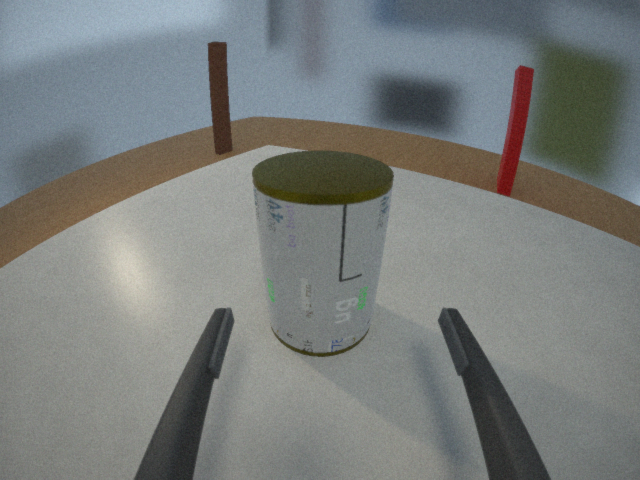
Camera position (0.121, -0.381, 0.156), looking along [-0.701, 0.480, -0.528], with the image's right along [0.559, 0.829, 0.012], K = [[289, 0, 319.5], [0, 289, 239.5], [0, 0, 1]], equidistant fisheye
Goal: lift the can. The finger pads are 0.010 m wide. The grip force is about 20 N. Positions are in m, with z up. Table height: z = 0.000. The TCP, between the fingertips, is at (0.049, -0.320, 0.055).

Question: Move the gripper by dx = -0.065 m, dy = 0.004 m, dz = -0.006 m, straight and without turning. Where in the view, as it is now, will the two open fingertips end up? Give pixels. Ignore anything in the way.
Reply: (208, 256) and (362, 259)

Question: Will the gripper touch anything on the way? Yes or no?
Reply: Yes

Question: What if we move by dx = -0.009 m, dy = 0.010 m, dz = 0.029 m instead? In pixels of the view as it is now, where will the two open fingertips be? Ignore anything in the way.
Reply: (235, 248) and (451, 250)

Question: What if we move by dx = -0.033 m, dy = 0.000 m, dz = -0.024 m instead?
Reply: (221, 307) and (387, 310)

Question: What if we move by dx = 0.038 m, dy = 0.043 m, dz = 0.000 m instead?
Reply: (352, 328) and (530, 314)

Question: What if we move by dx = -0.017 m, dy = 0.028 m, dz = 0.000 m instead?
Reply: (269, 276) and (445, 276)
